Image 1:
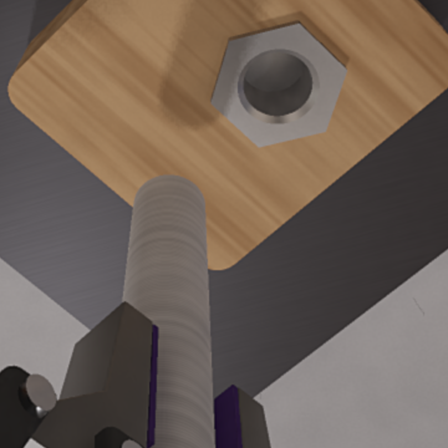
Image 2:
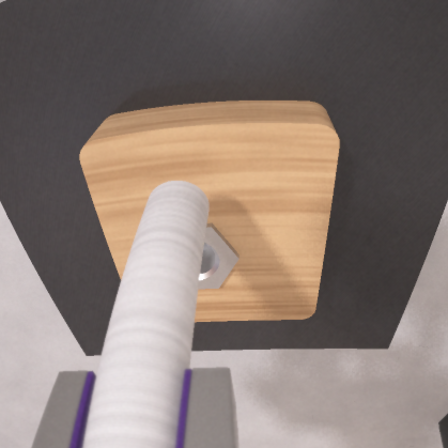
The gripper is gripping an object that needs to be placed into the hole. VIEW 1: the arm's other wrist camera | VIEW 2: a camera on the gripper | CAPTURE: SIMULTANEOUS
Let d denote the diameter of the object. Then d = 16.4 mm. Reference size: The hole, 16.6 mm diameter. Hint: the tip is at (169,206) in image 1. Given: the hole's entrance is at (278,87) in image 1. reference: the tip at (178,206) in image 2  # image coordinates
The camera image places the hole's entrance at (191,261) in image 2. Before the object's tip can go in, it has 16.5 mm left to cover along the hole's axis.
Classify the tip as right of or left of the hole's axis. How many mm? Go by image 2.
Left, 7.3 mm

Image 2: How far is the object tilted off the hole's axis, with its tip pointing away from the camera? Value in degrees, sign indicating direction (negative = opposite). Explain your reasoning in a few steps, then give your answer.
If it were straight, the object would be seen about 34° from end-on
It's seen about 35° from end-on
Its back end leans 35 - 34 = 1° farther from the camera, so its tip points closer to the camera
Answer: -1

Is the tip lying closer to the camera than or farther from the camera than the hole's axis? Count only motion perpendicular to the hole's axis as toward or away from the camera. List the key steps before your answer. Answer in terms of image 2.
Image 2: tip at (178,206), hole at (191,261)
Image 1: tip at (169,206), hole at (278,87)
Let g be the gap along the axis, d the offset away from image 2's camera, and s the offset to the right in image 2
s ≈ -7.3 mm
In image 2 it looks -14.1 mm out along the axis: 0.66 g + 0.75 d + 0.03 s = -14.1
In image 1 it looks -30.4 mm across the axis (right is positive): 0.97 d - 0.24 s = -30.4
Solving: g = 16.6 mm, d = -33.1 mm
Answer: Closer
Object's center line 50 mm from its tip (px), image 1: (163,369)
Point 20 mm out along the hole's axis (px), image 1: (288,125)
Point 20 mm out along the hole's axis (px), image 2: (185,302)
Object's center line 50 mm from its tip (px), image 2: (145,365)
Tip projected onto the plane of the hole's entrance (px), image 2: (186,177)
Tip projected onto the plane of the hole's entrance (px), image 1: (171,169)

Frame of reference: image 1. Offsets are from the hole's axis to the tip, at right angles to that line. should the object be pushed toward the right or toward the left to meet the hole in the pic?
toward the right
